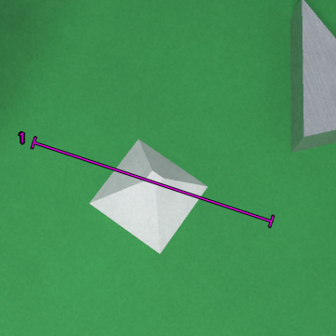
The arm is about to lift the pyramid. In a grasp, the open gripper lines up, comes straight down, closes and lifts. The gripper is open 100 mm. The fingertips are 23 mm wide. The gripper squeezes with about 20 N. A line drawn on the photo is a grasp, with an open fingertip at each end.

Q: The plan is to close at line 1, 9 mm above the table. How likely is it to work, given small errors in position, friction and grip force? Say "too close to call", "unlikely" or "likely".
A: unlikely
